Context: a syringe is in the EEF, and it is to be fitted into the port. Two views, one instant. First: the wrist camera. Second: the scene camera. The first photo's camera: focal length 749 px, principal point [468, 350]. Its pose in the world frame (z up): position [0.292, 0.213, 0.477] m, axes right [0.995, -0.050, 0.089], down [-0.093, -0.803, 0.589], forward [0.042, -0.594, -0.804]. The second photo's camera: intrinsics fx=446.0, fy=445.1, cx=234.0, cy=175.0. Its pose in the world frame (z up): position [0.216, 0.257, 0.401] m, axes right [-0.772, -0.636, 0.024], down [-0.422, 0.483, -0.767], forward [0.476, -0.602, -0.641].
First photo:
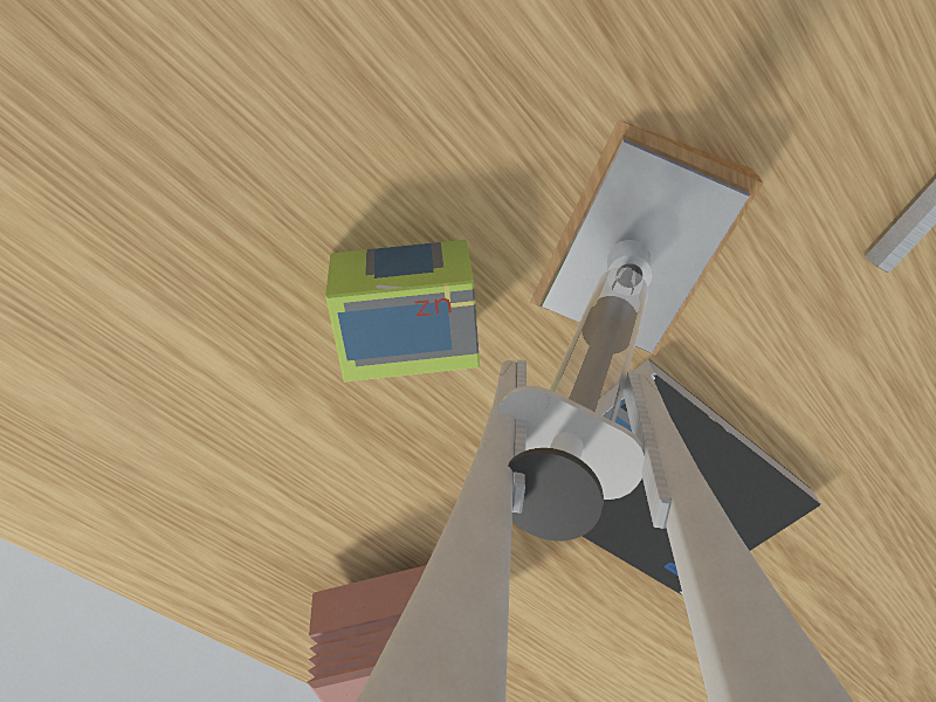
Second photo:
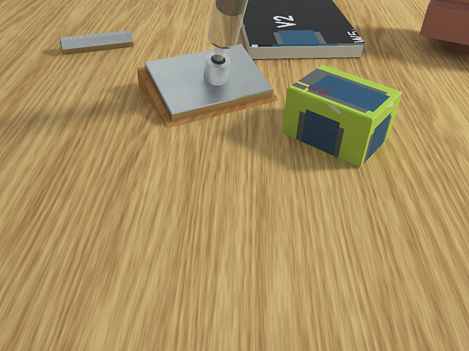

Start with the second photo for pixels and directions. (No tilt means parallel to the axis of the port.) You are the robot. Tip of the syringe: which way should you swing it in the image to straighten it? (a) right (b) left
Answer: a
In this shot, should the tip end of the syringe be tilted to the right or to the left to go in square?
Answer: It should be tilted to the right.
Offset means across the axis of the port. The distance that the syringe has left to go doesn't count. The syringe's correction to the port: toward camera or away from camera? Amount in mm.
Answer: Away from camera, 1.2 mm.
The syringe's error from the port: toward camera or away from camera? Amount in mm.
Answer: Toward camera, 1.2 mm.
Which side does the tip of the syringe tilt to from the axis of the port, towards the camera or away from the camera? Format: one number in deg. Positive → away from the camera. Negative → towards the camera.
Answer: 8
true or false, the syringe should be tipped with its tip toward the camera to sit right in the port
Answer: true
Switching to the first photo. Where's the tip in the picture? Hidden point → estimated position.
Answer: [627, 275]
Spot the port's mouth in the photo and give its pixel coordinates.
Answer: [629, 275]
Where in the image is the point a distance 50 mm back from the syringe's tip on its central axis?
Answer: [599, 354]
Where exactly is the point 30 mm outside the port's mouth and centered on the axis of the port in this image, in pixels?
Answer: [631, 329]
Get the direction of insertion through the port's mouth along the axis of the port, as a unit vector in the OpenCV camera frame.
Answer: [0.17, -0.50, 0.85]
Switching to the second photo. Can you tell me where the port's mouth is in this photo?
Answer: [218, 59]
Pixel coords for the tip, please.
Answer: [218, 57]
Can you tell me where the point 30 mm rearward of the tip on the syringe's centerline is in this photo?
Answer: [229, 7]
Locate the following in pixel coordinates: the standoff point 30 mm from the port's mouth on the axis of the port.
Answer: [226, 3]
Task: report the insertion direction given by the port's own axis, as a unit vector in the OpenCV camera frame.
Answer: [-0.15, 0.58, 0.80]
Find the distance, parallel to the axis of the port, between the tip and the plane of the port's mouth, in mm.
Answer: 2.2 mm
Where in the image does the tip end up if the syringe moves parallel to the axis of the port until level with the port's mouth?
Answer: [217, 61]
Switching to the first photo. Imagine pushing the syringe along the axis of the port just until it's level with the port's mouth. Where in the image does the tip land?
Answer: [627, 272]
